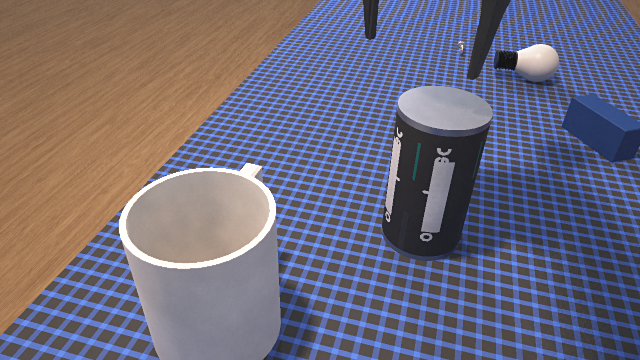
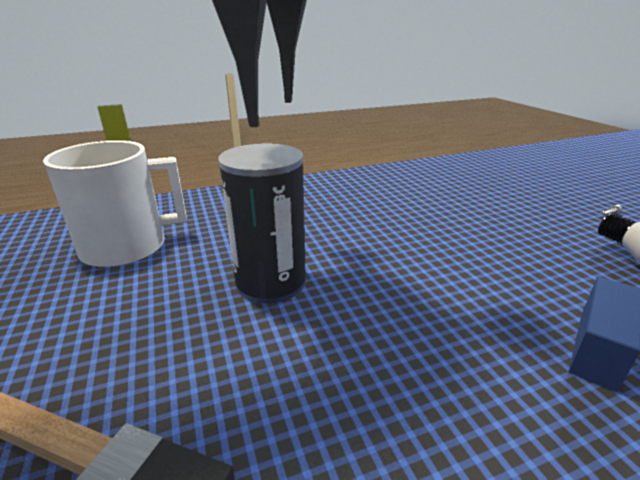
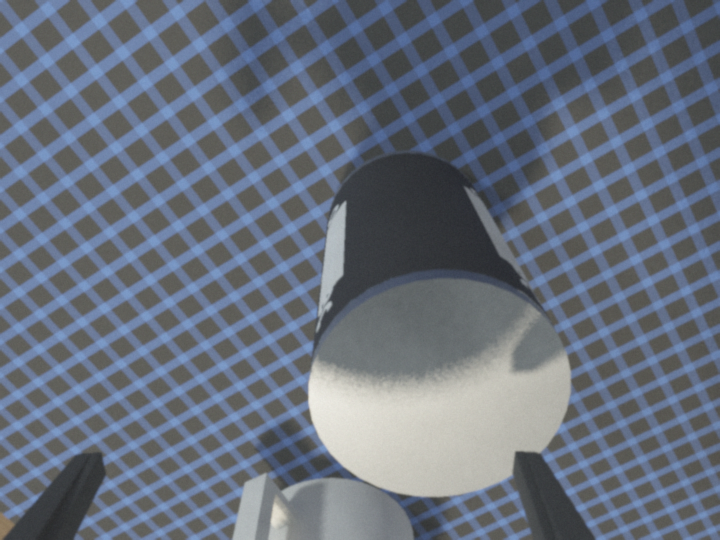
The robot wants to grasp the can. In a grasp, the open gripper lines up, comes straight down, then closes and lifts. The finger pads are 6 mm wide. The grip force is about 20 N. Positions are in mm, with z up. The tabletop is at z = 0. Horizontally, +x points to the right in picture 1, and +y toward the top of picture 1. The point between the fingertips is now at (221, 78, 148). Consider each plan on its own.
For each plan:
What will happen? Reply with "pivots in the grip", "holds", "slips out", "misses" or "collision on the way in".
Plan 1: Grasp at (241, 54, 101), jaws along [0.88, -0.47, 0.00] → holds
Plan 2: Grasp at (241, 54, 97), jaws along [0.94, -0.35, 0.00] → holds
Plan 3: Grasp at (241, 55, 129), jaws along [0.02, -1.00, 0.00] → misses
